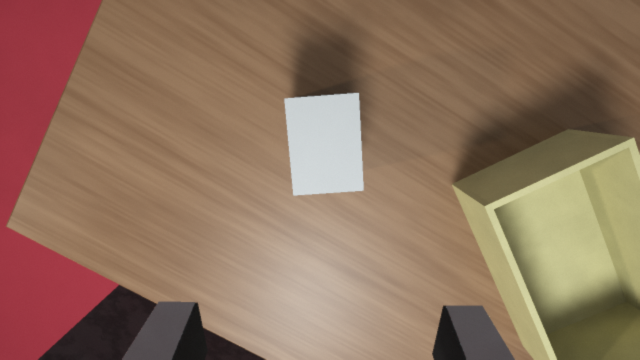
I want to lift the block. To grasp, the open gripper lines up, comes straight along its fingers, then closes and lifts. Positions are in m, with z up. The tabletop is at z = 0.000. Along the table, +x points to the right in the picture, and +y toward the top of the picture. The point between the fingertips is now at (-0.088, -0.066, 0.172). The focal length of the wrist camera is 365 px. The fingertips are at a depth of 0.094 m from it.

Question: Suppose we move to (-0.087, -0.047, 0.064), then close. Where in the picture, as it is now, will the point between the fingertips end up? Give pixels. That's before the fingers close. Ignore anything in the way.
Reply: (323, 171)

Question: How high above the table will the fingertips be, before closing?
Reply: 0.064 m

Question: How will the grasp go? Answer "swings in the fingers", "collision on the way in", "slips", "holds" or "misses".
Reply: misses
